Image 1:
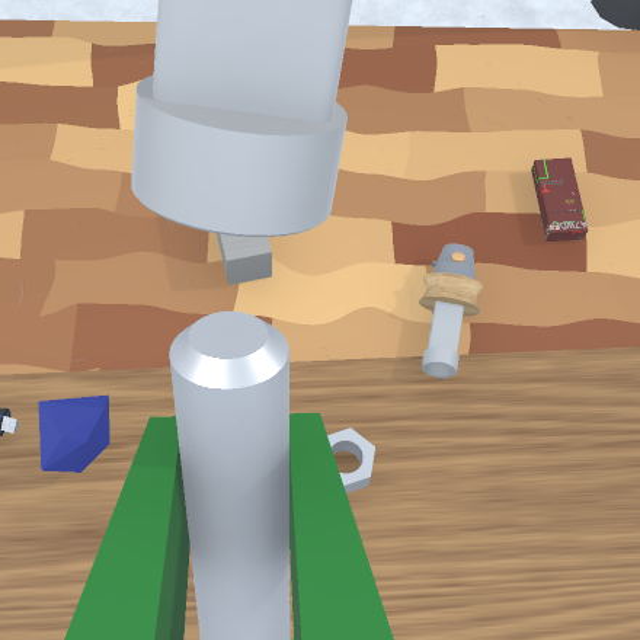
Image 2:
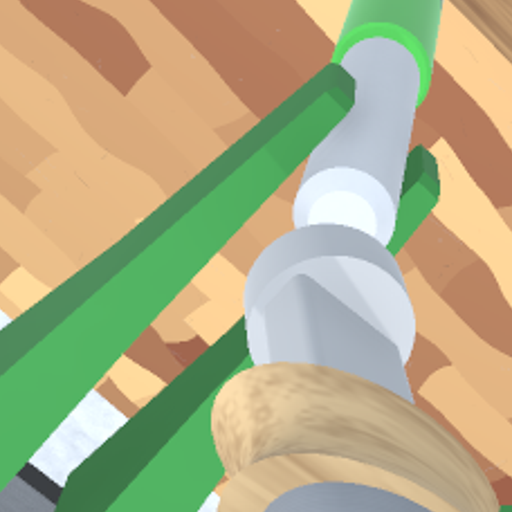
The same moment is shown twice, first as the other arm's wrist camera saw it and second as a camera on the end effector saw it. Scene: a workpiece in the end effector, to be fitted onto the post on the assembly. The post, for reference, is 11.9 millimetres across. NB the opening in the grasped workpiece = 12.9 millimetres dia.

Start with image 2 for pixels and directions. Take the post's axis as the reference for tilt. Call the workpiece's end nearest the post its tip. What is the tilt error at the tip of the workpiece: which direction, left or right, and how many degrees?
Left, 11°

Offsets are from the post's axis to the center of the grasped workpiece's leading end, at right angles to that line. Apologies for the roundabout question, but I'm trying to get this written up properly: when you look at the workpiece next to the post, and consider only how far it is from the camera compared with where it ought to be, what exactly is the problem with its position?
It's too far from the camera

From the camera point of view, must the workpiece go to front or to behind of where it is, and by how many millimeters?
To front, 2 mm
